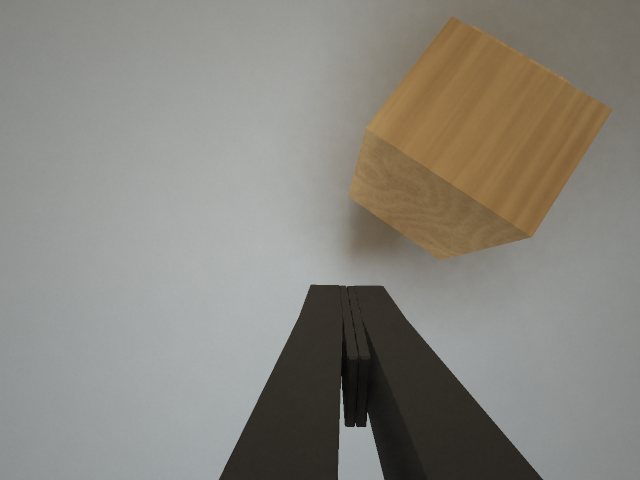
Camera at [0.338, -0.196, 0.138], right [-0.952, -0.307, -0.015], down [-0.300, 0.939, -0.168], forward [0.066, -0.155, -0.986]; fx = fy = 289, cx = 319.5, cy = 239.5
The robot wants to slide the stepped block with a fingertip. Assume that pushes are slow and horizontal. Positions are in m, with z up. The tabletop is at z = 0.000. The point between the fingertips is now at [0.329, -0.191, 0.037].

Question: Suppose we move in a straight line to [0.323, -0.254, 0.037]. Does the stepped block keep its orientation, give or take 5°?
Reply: No

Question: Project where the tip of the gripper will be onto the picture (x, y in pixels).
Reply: [409, 151]

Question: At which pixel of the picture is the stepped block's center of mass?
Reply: [454, 149]

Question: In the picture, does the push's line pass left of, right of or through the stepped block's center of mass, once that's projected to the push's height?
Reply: Left of it

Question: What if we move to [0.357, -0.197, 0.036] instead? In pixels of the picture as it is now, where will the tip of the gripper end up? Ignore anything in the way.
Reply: [275, 268]

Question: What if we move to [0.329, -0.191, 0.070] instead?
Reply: [356, 320]
